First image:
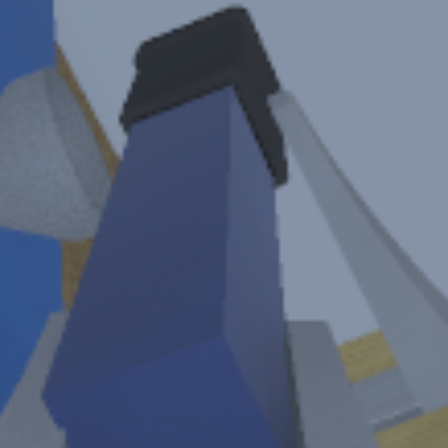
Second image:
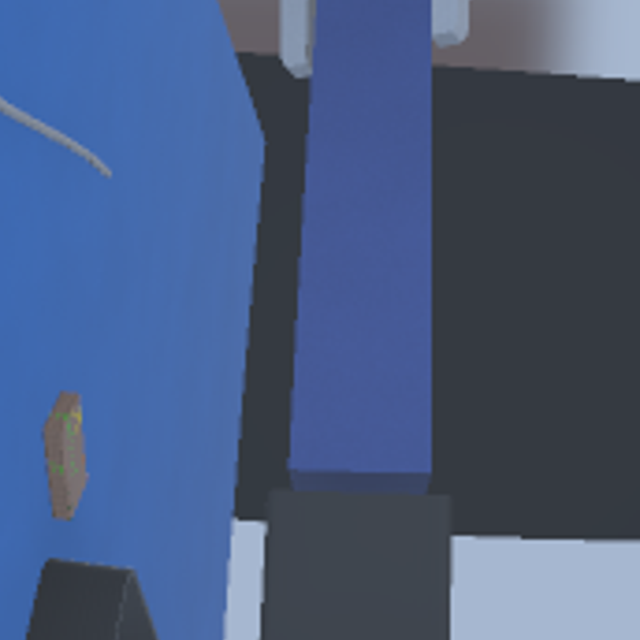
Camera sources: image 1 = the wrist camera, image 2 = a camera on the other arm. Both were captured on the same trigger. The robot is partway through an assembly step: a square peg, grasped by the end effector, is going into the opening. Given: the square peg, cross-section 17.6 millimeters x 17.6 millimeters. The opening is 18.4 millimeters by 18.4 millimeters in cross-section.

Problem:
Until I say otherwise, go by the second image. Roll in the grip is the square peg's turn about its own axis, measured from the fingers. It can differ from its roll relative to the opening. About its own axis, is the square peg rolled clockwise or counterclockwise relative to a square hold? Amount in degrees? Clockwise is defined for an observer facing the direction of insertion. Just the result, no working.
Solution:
counterclockwise, 25°
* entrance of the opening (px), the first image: [204, 148]
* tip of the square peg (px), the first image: [203, 152]
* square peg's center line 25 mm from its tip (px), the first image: [197, 201]
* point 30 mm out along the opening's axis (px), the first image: [198, 206]
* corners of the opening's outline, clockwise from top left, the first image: [131, 119], [233, 79], [276, 176], [175, 215]
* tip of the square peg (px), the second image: [359, 487]
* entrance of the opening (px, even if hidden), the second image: [359, 511]
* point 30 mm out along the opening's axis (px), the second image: [365, 300]
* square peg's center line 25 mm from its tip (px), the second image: [364, 312]
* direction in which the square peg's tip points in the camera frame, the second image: [-0.03, 0.85, -0.52]
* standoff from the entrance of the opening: 3 mm
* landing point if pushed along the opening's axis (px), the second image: [359, 512]
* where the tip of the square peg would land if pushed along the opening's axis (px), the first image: [203, 146]
